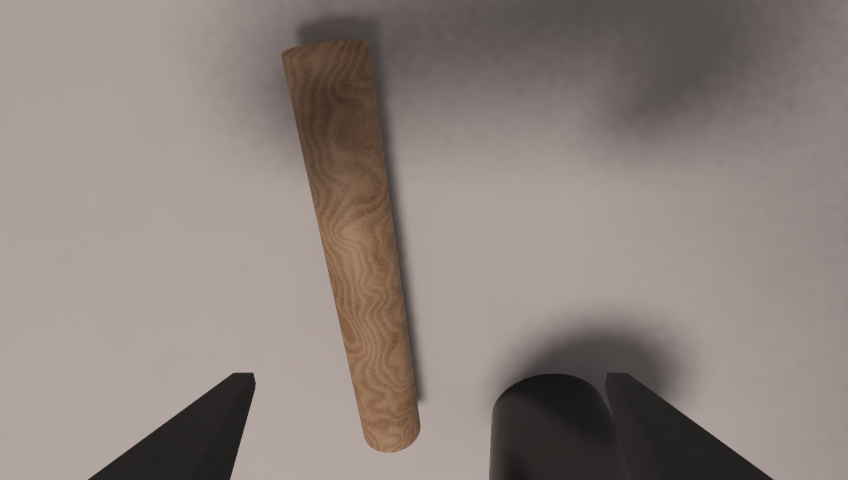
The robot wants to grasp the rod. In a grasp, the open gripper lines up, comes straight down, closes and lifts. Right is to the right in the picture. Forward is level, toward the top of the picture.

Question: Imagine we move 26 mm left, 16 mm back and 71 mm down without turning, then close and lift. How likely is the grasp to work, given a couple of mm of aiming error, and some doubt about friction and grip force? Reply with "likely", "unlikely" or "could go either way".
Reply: likely

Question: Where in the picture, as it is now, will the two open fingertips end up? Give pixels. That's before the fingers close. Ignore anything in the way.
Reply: [246, 275] and [479, 275]

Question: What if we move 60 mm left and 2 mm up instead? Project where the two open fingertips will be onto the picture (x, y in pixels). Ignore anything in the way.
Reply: [21, 383] and [376, 383]

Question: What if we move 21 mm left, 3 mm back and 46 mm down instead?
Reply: [231, 287] and [501, 287]

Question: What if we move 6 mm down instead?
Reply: [261, 361] and [599, 361]

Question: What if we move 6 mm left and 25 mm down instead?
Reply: [258, 317] and [561, 317]

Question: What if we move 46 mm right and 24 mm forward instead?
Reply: [431, 305] and [819, 305]

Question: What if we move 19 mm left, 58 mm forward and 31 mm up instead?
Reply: [18, 252] and [607, 251]

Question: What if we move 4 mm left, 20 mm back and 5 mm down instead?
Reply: [256, 415] and [574, 415]
